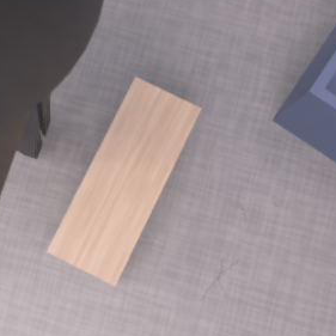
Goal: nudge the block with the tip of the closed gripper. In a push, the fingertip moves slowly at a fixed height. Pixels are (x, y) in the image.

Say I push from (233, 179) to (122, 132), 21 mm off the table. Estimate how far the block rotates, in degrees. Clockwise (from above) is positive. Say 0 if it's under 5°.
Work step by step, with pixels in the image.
In the image, it goes mostly left.
The center of mass is at (124, 182).
The push's line passes above the center of mass.
Pushing left, above the center of mass, turns it counterclockwise.
Answer: -35
